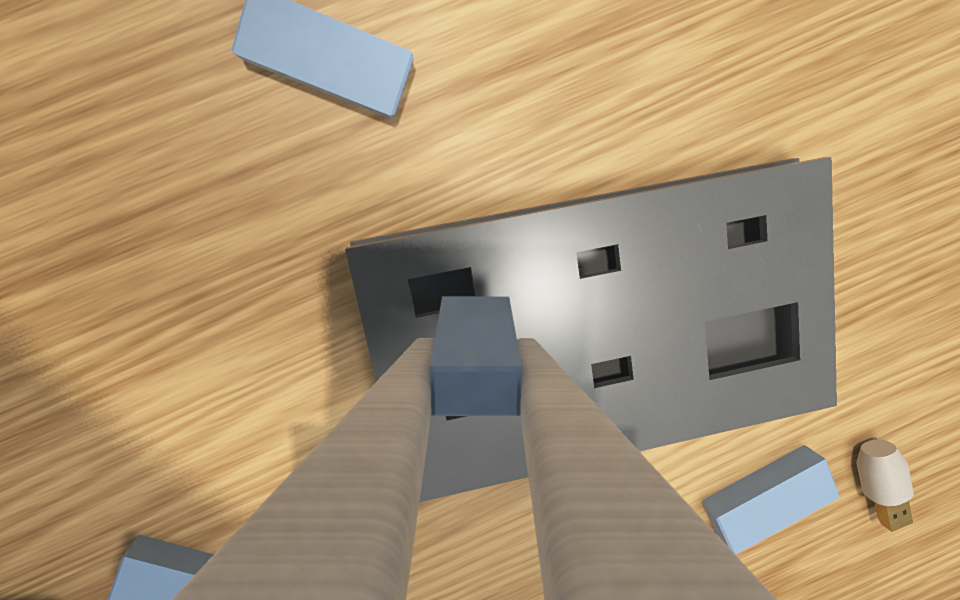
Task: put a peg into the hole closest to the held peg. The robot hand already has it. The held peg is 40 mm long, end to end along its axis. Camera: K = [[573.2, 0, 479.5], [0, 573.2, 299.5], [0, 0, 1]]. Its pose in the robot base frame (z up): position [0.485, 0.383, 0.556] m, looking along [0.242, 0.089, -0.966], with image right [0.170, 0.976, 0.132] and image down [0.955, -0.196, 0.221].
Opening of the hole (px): (443, 292)
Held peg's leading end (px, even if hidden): (475, 315)
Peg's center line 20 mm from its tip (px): (475, 348)
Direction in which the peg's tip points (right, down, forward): [-0.01, -0.32, 0.95]
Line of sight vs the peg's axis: 20.1°
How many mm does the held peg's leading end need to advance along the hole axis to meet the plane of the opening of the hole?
Hard to tell from nearly end-on: roughly 0 to 13 mm. A side view would help.
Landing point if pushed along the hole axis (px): (470, 305)
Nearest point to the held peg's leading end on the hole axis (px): (446, 301)
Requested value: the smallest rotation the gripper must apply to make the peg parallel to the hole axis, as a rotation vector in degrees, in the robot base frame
[-8, -4, 0]
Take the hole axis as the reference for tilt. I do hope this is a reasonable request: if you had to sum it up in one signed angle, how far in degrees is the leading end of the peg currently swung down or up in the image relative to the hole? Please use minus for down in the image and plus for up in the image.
+5.7°
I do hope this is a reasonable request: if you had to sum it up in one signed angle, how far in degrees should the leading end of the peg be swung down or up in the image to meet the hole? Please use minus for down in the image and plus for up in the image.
-5.7°
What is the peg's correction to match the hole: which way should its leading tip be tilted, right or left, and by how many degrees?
Left, 7.1 degrees
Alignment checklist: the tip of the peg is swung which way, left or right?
right
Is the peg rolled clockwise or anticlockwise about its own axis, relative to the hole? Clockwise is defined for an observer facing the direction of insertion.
Clockwise
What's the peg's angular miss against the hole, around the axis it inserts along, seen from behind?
9.7 degrees clockwise
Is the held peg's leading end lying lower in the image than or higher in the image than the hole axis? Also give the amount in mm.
3.6 mm lower
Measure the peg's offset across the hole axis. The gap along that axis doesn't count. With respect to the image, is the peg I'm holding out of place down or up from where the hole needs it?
down
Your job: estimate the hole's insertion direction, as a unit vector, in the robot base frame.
[0.00, 0.00, -1.00]
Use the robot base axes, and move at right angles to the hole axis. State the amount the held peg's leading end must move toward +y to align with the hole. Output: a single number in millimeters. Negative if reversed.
-6.4
